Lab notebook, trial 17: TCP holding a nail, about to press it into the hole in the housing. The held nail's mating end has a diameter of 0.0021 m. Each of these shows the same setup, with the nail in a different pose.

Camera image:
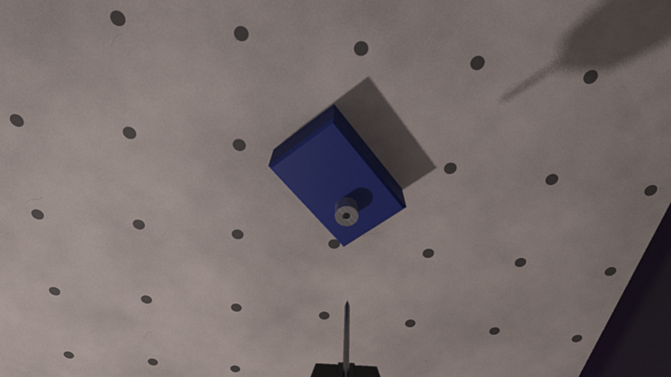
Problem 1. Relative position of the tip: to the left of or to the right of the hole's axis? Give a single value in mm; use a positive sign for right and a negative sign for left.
-0.4

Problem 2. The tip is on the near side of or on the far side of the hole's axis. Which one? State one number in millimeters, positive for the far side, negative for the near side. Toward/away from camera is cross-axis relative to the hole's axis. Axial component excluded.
+6.9

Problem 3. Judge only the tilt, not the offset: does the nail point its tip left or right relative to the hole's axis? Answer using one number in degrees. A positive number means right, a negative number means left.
+2

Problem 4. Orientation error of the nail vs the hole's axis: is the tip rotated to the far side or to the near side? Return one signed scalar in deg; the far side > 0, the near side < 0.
0

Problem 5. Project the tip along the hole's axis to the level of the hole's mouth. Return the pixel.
(345, 228)

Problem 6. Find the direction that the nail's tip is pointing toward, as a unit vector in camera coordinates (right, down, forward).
[0.03, -0.47, 0.88]

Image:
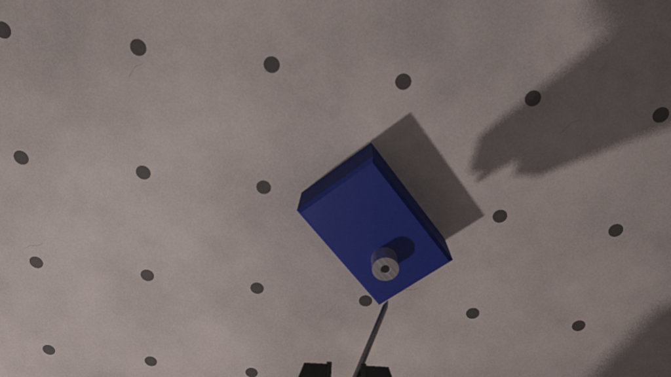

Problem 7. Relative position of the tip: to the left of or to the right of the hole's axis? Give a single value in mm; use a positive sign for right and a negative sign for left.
-0.6

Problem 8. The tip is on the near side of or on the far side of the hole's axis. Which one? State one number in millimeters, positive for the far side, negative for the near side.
+2.5

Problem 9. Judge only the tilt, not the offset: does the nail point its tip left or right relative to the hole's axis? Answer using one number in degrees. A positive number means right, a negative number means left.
+22

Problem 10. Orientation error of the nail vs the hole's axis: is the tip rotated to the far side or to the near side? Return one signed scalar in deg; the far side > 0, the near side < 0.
-8

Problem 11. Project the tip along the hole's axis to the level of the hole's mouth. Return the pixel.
(384, 274)

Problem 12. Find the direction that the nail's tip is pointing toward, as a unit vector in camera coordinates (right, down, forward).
[0.37, -0.51, 0.78]

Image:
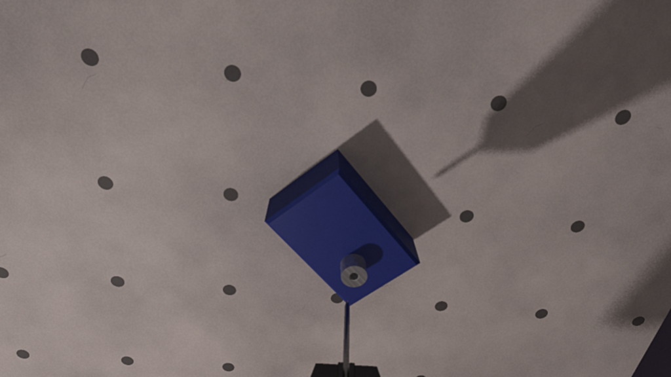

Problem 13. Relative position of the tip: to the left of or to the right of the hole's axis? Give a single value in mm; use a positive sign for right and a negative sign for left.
-3.3

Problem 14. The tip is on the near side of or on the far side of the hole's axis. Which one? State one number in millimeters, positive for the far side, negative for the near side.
-1.6

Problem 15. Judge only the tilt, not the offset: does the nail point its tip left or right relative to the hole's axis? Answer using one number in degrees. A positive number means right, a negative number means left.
+3

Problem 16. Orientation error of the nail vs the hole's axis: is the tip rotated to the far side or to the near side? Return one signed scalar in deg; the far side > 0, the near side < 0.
0

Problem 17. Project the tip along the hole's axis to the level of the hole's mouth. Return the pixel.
(345, 274)

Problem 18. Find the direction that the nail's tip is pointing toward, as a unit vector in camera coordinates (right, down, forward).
[0.03, -0.47, 0.88]

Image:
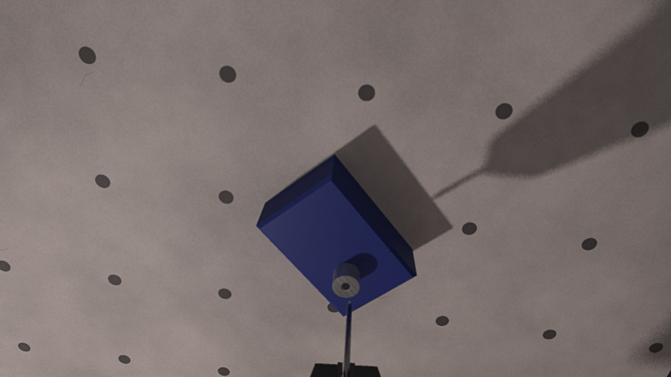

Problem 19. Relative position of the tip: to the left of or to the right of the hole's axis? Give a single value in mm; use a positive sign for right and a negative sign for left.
+1.8

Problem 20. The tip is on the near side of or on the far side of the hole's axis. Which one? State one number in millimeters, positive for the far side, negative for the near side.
-0.5

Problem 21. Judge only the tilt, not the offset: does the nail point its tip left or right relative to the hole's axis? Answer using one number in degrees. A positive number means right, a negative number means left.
0

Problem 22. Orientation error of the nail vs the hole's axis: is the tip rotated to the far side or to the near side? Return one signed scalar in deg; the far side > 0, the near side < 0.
-1

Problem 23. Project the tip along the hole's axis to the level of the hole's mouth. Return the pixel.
(350, 286)

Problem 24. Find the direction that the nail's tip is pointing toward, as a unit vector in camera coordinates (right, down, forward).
[0.05, -0.47, 0.88]

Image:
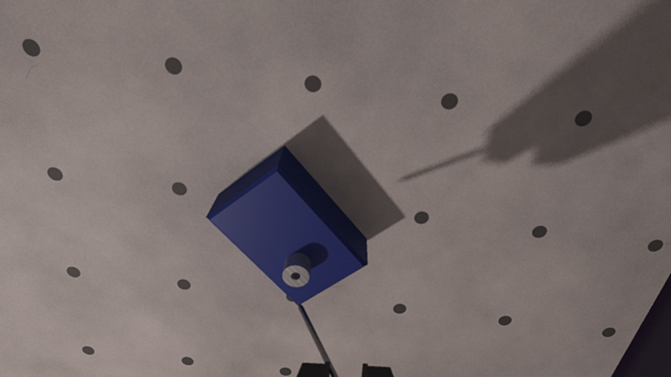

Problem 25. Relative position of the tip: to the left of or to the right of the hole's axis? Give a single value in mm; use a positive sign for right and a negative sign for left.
+2.5

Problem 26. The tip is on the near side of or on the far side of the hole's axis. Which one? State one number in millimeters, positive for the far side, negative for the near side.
-0.8

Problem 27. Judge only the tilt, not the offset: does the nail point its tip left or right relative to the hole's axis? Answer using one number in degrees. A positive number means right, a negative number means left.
-25

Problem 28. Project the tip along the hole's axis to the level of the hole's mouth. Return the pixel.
(302, 275)

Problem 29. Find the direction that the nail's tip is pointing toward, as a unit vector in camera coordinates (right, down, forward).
[-0.39, -0.47, 0.79]

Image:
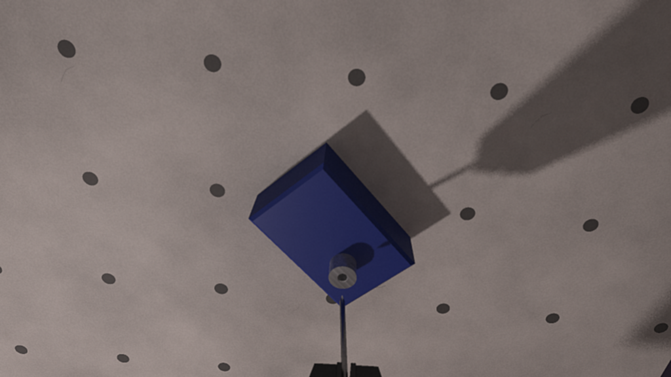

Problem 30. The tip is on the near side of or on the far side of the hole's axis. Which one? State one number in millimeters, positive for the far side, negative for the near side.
+2.2

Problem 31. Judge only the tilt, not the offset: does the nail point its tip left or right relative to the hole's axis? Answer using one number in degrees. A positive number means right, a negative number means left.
-3

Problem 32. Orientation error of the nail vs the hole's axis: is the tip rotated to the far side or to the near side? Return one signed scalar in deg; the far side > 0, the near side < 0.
-5

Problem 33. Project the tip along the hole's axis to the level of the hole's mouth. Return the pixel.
(342, 282)

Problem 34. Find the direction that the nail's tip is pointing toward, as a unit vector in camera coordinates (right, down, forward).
[-0.02, -0.55, 0.84]

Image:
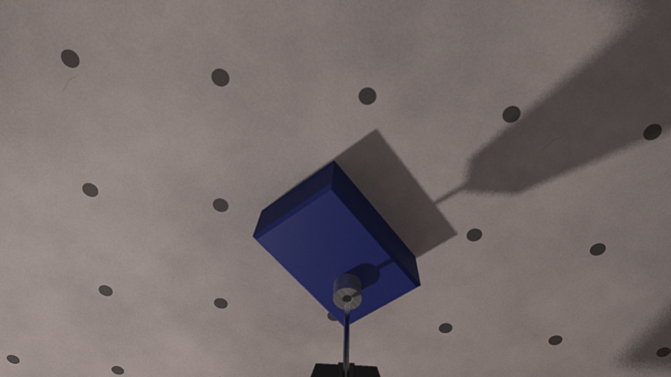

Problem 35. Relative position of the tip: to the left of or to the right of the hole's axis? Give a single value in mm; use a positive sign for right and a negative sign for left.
0.0

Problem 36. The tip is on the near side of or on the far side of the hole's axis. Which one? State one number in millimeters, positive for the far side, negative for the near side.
0.0

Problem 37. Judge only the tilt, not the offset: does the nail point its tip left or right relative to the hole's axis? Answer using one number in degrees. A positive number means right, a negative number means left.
0

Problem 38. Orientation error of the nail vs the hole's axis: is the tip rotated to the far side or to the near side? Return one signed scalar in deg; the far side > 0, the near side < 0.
0

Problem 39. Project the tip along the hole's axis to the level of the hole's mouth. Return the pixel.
(347, 299)

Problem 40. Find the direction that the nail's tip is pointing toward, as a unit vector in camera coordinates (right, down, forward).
[0.03, -0.47, 0.88]

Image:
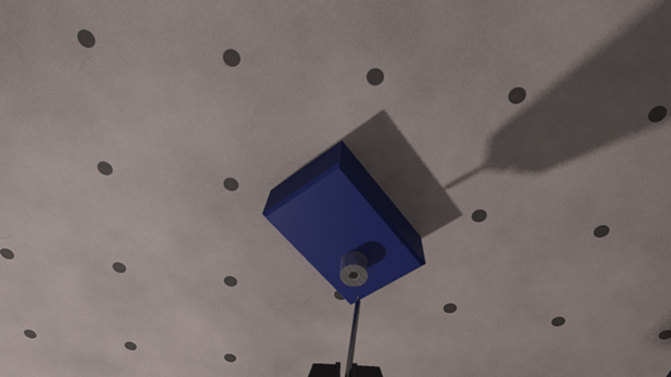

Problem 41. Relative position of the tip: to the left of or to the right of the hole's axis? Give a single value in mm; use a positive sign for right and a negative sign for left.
+2.1

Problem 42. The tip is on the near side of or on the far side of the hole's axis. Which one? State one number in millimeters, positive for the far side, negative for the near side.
+1.6

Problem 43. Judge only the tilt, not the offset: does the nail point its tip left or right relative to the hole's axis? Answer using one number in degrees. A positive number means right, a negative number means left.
+5

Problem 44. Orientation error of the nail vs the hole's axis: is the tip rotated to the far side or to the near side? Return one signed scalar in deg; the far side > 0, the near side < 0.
-5

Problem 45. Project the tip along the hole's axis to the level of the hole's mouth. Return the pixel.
(359, 279)

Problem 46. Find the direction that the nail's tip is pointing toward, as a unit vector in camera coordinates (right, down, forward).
[0.13, -0.55, 0.82]
